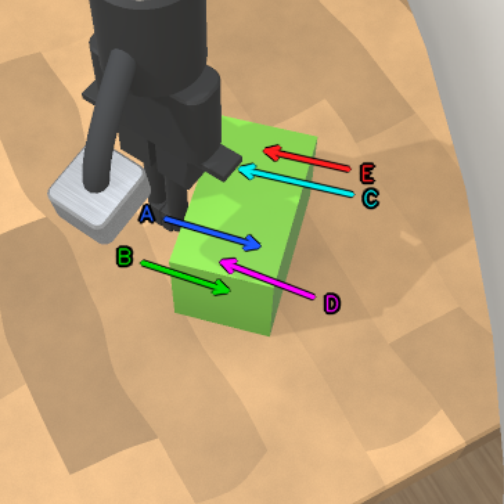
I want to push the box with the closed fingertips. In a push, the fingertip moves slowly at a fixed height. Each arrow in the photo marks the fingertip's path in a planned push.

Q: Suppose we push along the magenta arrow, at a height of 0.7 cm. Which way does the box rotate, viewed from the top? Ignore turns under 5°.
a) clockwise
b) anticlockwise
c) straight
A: a
